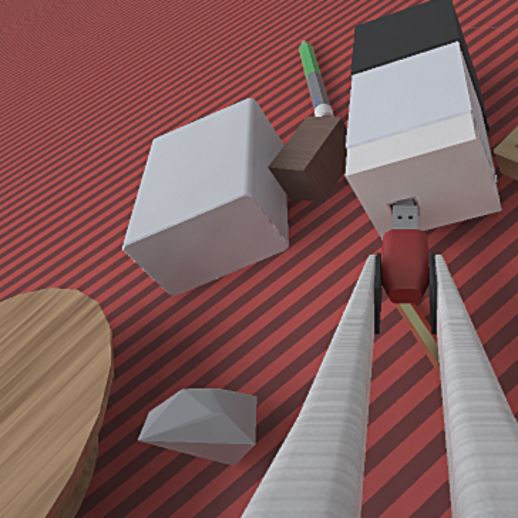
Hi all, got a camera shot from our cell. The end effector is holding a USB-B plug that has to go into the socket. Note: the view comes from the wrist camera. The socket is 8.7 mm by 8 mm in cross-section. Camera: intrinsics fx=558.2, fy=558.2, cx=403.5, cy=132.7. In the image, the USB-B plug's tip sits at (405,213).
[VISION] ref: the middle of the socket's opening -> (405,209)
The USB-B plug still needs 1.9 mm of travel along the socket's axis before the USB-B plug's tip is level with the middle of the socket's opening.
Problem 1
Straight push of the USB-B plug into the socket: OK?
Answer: Not yet. Swing the USB-B plug's rear end 4 degrees away from the viewer, pivoting on its tip. Roll it 20 degrees anticlockwise, as seen from its rear end. Then push it straight in.

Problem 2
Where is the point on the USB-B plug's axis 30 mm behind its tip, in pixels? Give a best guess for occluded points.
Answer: (405,284)

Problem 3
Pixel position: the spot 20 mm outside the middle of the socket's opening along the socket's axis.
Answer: (406,256)

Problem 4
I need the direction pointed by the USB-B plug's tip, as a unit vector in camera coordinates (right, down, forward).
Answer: [0.00, -0.57, 0.82]

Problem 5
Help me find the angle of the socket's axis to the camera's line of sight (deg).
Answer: 46 degrees

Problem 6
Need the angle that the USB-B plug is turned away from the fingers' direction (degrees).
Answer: 14 degrees

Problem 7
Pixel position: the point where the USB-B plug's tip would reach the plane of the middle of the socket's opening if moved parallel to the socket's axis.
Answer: (405,209)

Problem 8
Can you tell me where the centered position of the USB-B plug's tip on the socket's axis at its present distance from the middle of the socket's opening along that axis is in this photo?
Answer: (405,213)
